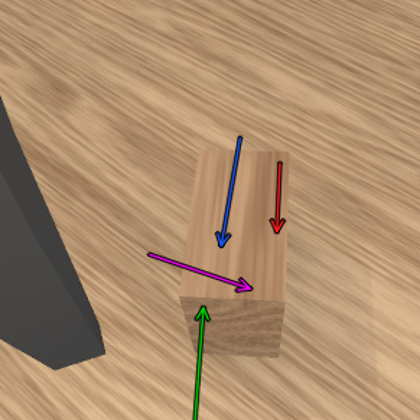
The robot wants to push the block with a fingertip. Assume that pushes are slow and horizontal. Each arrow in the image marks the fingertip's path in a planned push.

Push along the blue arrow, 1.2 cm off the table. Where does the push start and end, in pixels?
From (240, 137) to (221, 245)

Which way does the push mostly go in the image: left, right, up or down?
down

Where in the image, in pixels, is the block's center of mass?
(240, 256)

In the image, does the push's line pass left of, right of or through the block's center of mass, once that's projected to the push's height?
Left of it

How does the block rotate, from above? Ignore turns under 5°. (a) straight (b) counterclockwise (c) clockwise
b
